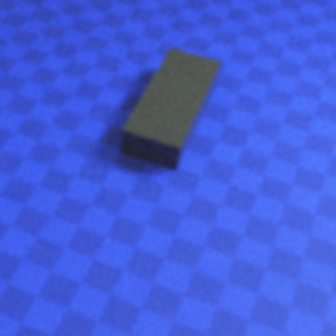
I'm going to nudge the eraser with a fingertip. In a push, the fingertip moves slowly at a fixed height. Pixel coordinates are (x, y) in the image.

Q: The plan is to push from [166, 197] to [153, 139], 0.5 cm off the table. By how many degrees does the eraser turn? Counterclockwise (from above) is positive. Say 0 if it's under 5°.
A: -8
